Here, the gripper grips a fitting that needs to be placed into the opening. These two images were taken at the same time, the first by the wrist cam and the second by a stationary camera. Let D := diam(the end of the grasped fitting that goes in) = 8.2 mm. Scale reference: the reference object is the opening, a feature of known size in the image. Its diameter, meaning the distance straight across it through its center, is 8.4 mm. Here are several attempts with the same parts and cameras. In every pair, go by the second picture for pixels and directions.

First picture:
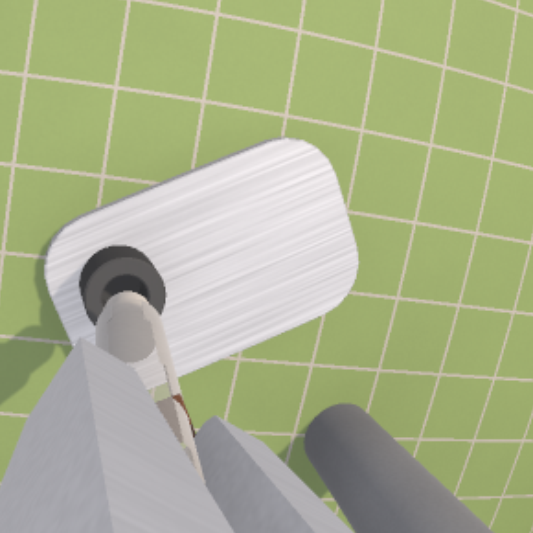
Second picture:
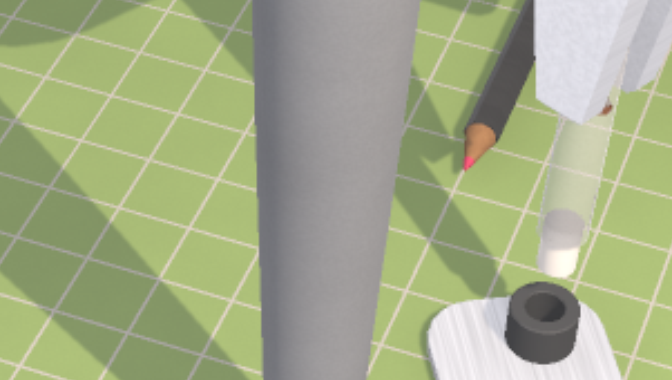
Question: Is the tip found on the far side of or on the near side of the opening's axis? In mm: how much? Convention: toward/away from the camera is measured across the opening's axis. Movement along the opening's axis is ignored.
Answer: Far side, 1.3 mm
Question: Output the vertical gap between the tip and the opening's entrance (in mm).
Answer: 11.2 mm

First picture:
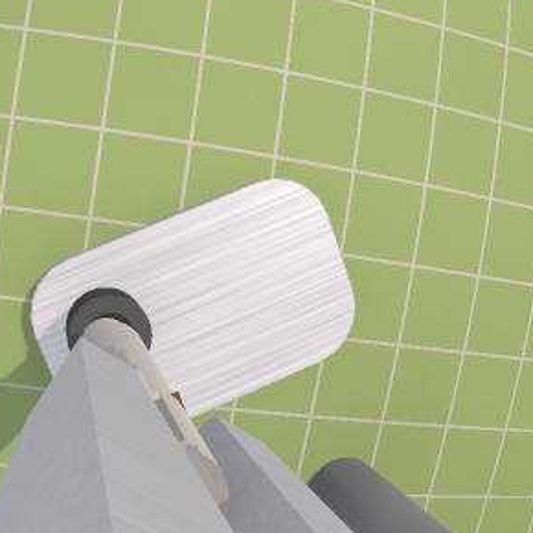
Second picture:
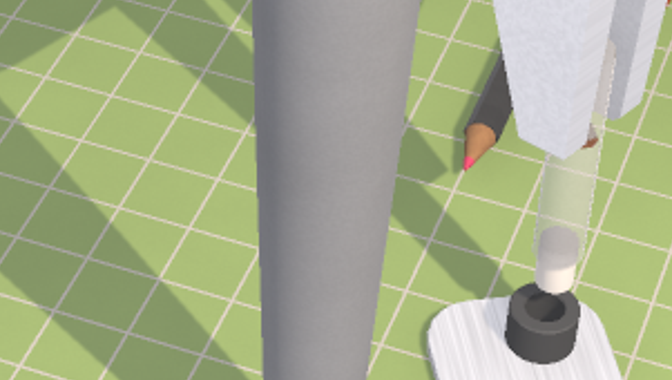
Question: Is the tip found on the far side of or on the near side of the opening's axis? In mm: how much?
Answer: Far side, 1.3 mm
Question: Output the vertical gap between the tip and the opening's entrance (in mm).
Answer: 6.8 mm

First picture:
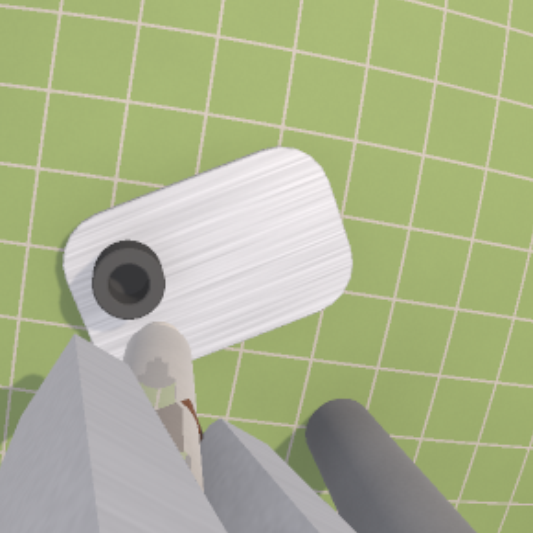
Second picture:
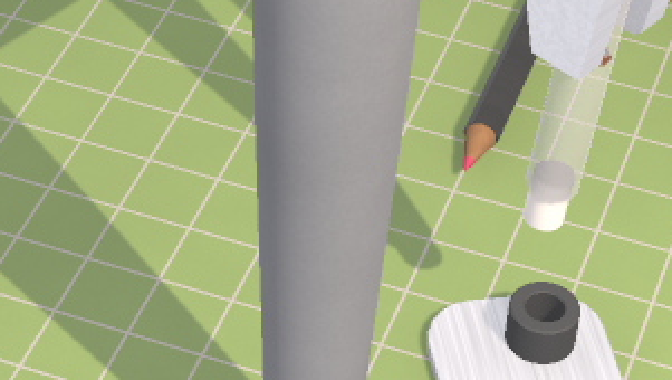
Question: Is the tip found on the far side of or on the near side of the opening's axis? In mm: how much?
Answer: Near side, 4.5 mm
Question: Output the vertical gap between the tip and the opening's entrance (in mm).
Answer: 29.5 mm
